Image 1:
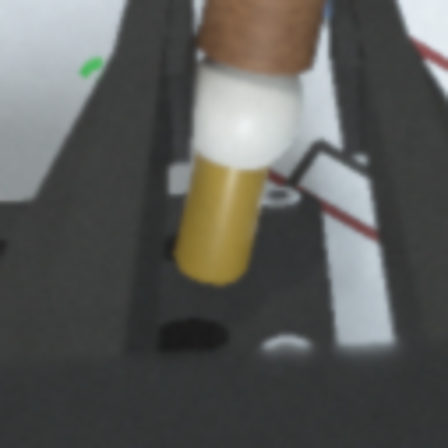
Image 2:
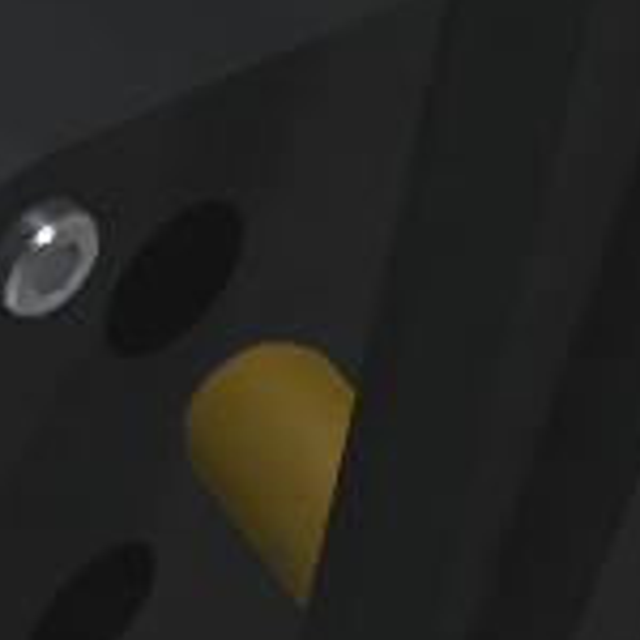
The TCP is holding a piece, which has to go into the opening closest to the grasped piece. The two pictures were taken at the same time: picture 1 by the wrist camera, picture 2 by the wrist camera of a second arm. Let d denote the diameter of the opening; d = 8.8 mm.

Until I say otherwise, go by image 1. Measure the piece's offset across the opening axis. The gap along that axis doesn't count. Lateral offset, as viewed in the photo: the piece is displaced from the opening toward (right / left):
Right
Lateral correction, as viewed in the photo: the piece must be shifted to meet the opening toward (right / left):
Left
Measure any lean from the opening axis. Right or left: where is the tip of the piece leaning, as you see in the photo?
left
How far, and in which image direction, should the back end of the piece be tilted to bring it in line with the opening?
14° to the left
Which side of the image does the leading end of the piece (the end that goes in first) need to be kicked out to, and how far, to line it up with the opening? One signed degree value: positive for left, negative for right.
-14°
